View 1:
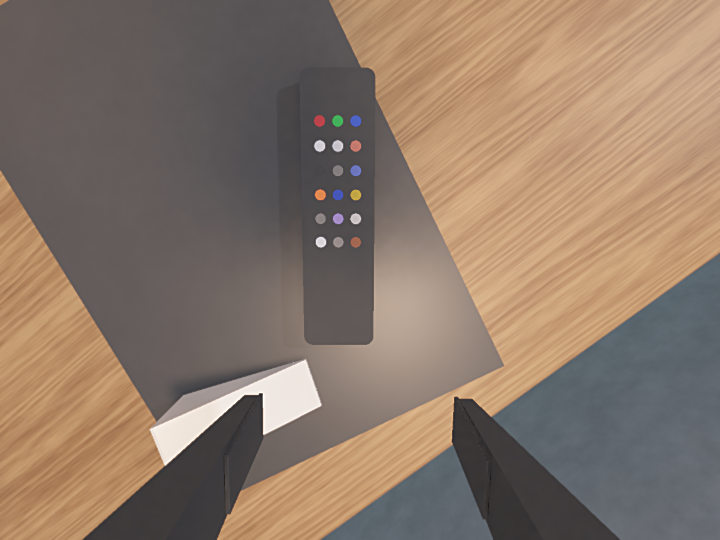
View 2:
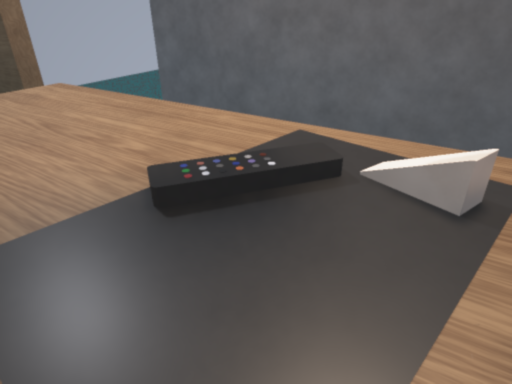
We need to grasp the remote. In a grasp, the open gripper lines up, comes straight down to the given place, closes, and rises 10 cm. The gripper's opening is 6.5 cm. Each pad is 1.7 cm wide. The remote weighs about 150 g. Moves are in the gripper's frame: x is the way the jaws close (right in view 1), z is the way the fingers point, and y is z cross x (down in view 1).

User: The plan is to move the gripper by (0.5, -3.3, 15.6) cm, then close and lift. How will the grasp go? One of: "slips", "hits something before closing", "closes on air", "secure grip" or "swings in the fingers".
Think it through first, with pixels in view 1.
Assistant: Open fingertips: (322, 264) and (411, 265)
Their height above the table: 0.7 cm
Way in: a finger hits the remote at (319, 254).
Answer: hits something before closing

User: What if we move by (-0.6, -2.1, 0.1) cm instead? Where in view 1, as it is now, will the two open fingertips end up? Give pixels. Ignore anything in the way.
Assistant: (244, 354) and (436, 358)

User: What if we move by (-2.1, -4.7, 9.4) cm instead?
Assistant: (266, 251) and (381, 254)

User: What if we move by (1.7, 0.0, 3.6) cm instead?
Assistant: (322, 374) and (472, 377)
